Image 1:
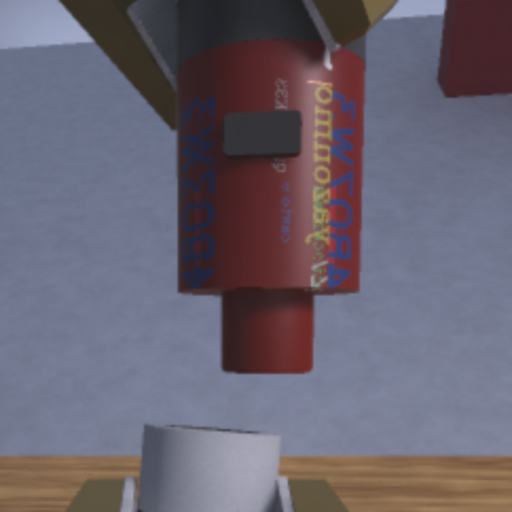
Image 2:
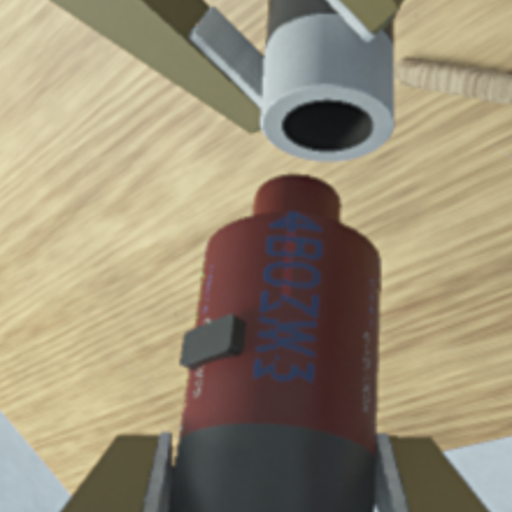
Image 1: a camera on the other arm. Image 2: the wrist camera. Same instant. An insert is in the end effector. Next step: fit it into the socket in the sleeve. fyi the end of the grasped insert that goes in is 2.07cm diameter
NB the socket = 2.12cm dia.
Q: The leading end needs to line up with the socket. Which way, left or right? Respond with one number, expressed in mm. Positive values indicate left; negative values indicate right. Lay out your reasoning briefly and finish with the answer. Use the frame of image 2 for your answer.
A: Leading end at x=297, y=199, socket at x=327, y=127
Gap along the axis ≈ 13.8 mm
Pushed straight in, it lands at x=300, y=148
Its miss has a component of 26.6 px left
Scale that way ≈ 4.25 px/mm
Offset = 26.6 / 4.25 = 6.3 mm
=> -6.3
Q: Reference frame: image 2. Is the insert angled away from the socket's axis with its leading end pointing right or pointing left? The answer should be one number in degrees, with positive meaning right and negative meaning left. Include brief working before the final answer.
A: Leading end at x=297, y=199
50 mm back along its center line: x=281, y=395
If it were straight, that would be at x=289, y=405
The difference has a component of 7.6 px left
At about 4.69 px/mm, that's 7.6 / 4.69 = 1.6 mm
Its back end leans asin(1.6 / 50) = 2° that way, so its leading end points right
=> 2
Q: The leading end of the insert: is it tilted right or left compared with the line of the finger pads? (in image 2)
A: right
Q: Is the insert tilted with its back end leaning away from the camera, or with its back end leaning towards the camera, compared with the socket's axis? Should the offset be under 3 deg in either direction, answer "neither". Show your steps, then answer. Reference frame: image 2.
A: If it were straight, the insert would be seen about 61° from end-on
It's seen about 54° from end-on
Its back end leans 61 - 54 = 7° towards the camera, so its leading end points away from the camera
=> towards
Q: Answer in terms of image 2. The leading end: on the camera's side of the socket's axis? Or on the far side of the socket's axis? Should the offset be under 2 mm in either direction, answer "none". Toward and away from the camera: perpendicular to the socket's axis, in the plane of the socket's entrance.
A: far side
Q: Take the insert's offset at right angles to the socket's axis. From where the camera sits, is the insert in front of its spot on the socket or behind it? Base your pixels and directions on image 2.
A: behind
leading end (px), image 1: x=266, y=371
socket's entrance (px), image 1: x=212, y=429
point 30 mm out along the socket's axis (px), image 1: x=223, y=295
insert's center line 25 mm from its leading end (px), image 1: x=267, y=258
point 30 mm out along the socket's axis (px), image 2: x=323, y=245
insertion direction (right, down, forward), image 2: [0.05, -0.95, 0.31]
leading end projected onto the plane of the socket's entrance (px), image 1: x=261, y=433
